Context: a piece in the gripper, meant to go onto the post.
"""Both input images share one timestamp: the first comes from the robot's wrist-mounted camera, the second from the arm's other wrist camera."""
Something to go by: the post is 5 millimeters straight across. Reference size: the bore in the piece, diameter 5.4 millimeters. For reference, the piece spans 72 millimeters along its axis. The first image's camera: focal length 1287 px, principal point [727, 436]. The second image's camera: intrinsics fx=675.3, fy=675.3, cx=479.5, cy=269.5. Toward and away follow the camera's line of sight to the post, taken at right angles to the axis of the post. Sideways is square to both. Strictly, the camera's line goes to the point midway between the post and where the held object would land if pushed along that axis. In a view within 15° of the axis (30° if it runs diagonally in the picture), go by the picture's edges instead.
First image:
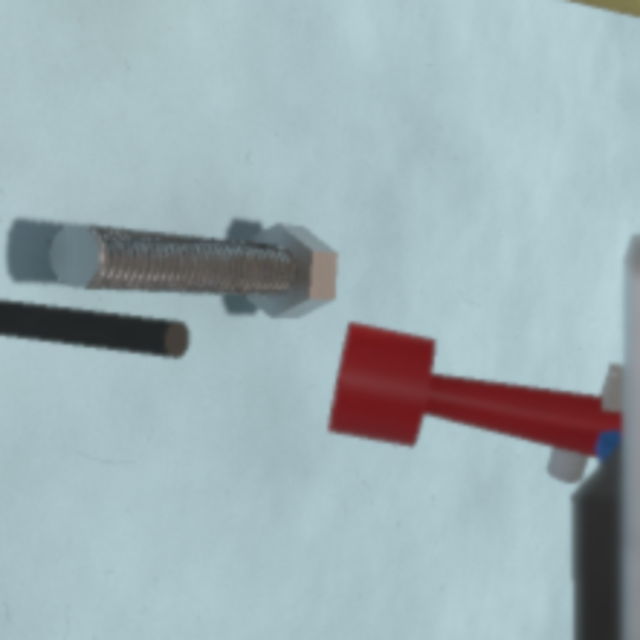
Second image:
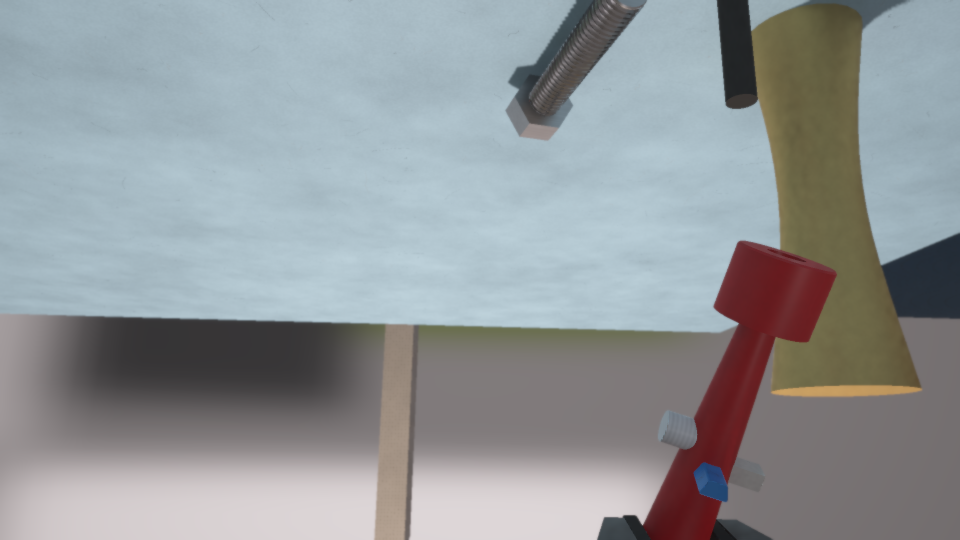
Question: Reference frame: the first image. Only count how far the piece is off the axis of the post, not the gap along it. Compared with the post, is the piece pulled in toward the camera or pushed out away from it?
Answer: Pulled in
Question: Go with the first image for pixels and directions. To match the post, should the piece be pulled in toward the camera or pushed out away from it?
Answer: Pushed out
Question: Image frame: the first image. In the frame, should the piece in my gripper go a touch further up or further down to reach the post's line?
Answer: up
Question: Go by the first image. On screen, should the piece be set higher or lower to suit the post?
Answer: higher
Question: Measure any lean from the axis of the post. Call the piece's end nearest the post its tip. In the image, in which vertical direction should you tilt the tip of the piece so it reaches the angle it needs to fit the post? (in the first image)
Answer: Down
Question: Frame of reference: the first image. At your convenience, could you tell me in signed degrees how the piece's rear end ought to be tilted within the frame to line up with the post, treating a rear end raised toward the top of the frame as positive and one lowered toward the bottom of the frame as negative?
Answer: +4°
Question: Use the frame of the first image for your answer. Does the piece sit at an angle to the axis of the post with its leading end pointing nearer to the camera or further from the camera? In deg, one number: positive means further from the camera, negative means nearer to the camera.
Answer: -32
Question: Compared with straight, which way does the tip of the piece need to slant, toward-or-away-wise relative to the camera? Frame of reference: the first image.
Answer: Away from the camera
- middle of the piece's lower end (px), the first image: [337, 376]
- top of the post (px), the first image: [177, 339]
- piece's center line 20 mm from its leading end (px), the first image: [500, 407]
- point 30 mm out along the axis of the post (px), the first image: [381, 365]
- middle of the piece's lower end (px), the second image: [786, 255]
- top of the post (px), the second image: [741, 101]
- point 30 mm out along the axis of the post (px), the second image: [757, 277]
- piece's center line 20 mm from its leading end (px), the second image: [736, 381]
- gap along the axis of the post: 28.8 mm
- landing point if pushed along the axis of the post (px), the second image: [768, 74]
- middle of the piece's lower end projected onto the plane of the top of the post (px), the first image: [134, 350]
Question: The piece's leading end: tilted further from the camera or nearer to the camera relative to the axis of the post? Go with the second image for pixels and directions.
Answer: nearer
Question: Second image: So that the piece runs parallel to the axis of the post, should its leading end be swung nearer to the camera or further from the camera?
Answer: further
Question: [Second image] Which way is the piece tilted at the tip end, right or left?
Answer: Right
